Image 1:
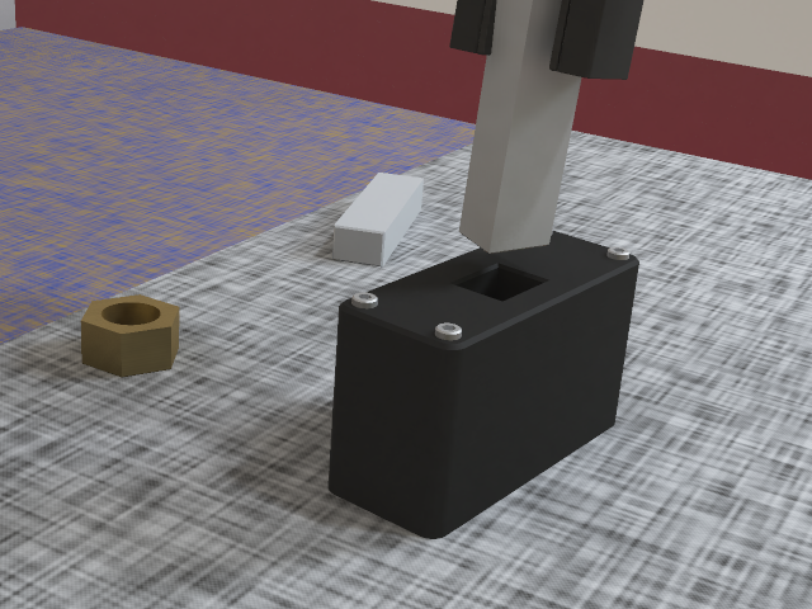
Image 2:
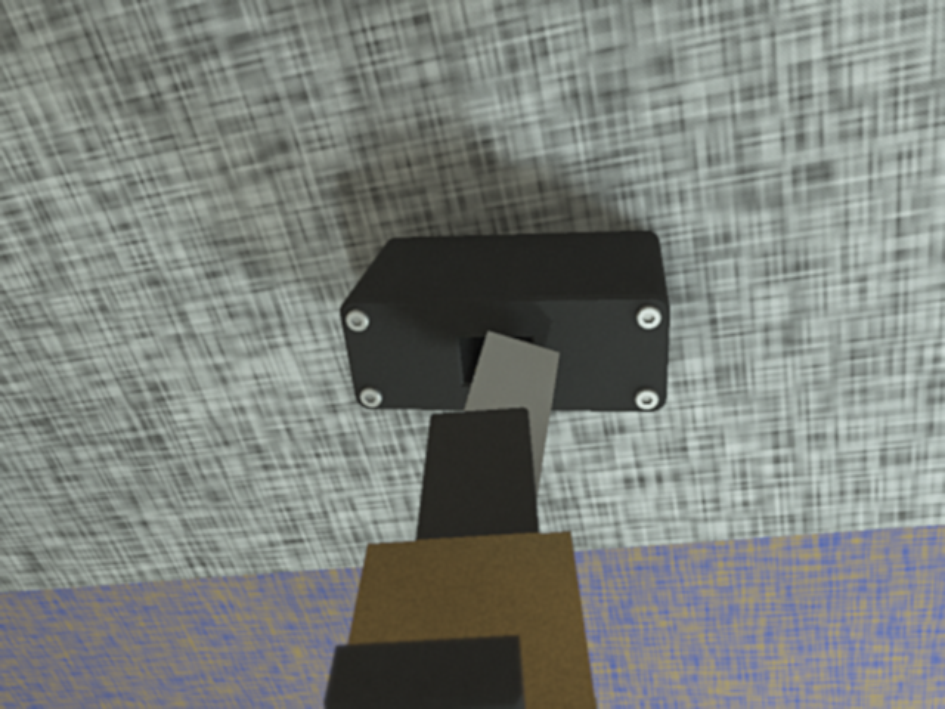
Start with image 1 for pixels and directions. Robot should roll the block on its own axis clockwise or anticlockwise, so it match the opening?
anticlockwise

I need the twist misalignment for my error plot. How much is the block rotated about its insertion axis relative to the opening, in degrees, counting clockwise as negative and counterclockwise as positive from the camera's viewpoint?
-20°

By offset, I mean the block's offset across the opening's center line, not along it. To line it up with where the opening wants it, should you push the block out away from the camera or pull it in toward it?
Pull in

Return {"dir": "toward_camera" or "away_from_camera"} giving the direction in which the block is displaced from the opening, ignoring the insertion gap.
{"dir": "away_from_camera"}

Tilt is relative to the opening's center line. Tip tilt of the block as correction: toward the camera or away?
As correction, the tip should be tilted 4° toward the camera.

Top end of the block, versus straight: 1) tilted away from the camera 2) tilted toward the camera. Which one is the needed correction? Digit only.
1

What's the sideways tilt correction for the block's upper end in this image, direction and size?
Left, 3°

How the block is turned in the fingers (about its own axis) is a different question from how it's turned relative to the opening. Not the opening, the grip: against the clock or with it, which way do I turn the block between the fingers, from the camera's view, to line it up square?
against

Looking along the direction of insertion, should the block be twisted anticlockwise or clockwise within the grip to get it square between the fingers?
anticlockwise
